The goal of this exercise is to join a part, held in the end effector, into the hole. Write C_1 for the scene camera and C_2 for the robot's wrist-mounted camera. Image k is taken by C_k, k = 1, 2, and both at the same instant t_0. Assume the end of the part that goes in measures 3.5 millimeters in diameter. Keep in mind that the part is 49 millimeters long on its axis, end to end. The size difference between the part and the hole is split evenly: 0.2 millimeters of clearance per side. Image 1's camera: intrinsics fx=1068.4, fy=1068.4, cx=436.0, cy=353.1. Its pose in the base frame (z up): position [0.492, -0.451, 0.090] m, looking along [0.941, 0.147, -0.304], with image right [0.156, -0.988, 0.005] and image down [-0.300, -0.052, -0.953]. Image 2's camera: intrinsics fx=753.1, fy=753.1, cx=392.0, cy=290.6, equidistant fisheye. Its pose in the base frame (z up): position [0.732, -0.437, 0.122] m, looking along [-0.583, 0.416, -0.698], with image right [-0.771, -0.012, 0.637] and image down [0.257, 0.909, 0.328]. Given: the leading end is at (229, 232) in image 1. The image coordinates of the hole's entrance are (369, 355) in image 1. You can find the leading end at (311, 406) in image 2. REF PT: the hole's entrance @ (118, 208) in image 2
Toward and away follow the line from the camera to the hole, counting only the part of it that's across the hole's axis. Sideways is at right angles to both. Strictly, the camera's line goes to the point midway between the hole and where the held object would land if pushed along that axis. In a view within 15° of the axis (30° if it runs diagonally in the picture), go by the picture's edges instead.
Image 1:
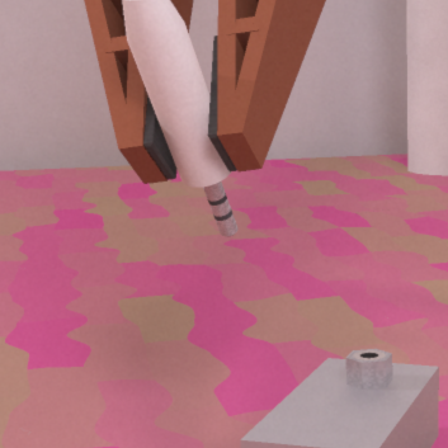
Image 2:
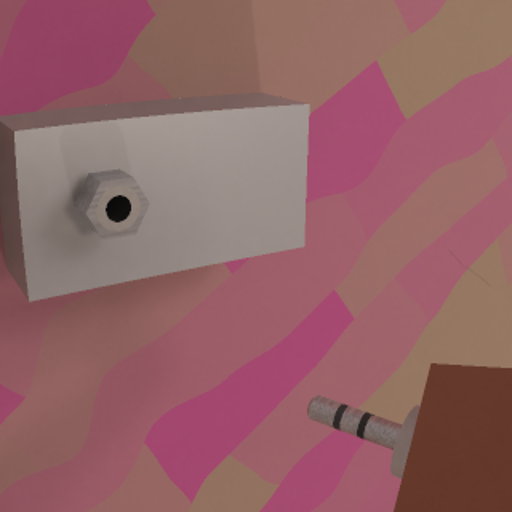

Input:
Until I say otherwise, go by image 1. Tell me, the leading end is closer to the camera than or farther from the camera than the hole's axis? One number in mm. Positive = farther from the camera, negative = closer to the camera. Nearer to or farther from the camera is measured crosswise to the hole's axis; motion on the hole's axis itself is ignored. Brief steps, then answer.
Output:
Image 1: leading end at (229, 232), hole at (369, 355)
Image 2: leading end at (311, 406), hole at (118, 208)
Let g be the gap along the axis, d the offset away from image 1's camera, and s the offset to the right in image 1
s ≈ -26.7 mm
In image 1 it looks 23.8 mm out along the axis: 0.95 g + 0.3 d + 0.02 s = 23.8
In image 2 it looks 7.1 mm across the axis (down is positive): 0.88 d - 0.48 s = 7.1
Solving: g = 27.7 mm, d = -6.5 mm
So: -6.5
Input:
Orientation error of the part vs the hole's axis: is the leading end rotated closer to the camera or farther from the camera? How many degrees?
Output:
24° farther
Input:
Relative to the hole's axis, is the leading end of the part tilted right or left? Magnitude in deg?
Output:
13° right
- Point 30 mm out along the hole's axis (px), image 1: (367, 212)
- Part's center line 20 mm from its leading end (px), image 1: (197, 143)
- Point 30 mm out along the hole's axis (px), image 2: (211, 274)
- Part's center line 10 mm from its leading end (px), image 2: (378, 430)
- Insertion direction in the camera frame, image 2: [-0.64, -0.33, 0.70]
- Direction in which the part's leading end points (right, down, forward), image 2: [-0.91, -0.27, 0.32]
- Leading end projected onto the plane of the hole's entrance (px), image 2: (216, 330)
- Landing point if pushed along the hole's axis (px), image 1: (237, 370)
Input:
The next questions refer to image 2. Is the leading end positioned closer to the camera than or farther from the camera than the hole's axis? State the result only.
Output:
Farther
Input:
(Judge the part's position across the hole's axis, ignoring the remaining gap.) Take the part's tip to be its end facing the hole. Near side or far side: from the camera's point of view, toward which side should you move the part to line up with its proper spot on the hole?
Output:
Near side
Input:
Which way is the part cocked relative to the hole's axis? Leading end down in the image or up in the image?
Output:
Down
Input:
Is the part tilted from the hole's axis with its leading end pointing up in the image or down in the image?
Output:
Down
